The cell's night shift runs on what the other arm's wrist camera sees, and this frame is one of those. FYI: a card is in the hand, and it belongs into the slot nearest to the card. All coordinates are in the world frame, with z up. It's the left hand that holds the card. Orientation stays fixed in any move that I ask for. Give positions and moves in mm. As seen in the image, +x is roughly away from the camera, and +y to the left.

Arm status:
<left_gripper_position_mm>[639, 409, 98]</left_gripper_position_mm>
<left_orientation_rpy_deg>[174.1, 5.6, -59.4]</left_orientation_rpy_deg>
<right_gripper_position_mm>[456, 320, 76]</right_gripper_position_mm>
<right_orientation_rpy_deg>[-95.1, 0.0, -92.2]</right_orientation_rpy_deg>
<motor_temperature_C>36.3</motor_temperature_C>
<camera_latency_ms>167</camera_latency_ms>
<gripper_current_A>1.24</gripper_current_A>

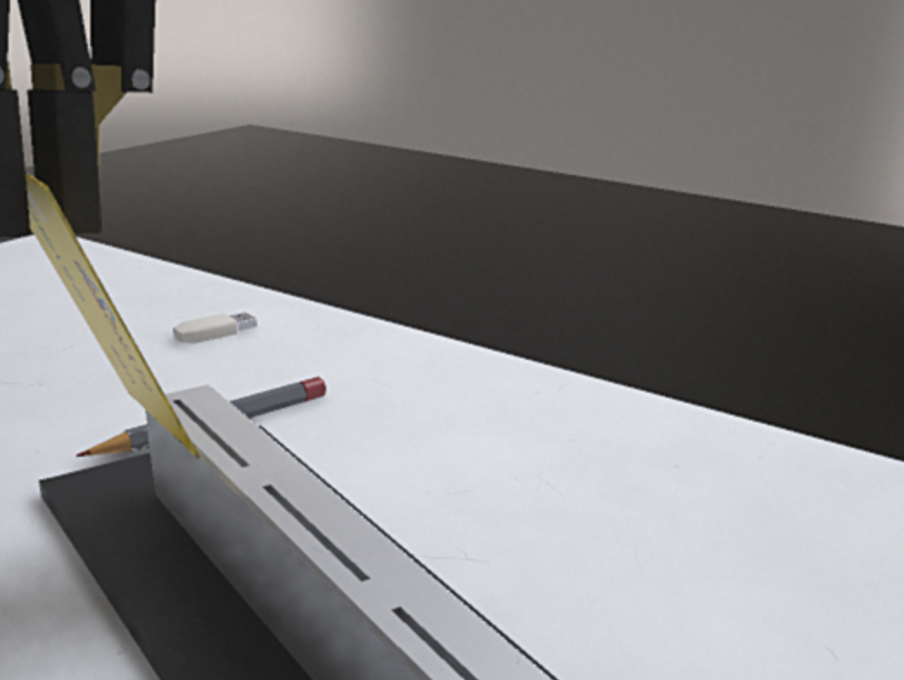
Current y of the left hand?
409
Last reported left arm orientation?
[174.1, 5.6, -59.4]
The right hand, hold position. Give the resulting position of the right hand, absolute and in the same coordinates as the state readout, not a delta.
[456, 320, 76]
